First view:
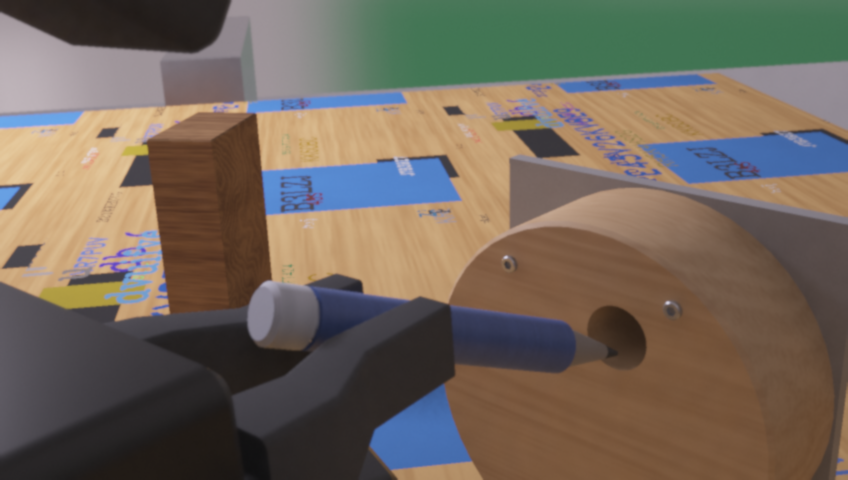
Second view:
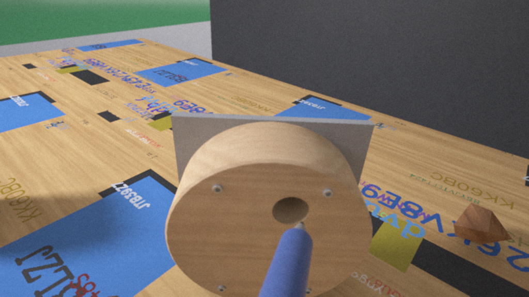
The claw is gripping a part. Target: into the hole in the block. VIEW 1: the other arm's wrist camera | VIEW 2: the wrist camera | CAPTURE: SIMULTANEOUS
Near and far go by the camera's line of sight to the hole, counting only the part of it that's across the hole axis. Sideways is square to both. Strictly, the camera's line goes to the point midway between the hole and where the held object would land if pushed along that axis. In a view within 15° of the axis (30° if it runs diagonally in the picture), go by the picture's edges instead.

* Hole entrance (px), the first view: (616,338)
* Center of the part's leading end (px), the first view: (616,353)
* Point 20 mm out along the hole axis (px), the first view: (565,370)
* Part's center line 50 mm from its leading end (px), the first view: (438,333)
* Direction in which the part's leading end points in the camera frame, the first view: [0.80, 0.14, 0.59]
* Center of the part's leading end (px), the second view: (302,222)
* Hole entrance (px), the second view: (290,211)
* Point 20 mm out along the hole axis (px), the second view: (294,249)
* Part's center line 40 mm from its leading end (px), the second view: (287,278)
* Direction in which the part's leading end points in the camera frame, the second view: [0.22, -0.15, 0.96]
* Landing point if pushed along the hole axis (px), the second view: (300,211)
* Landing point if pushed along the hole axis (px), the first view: (631,343)
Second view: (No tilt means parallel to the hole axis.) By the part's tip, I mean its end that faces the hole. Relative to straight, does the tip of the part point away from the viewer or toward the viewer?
away
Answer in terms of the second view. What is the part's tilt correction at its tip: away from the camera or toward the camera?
The tip needs 24° toward the camera.
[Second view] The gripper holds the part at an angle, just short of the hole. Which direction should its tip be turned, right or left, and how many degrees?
Left, 10 degrees
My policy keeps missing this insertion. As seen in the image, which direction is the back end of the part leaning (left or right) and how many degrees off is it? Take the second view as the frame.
Left, 10 degrees
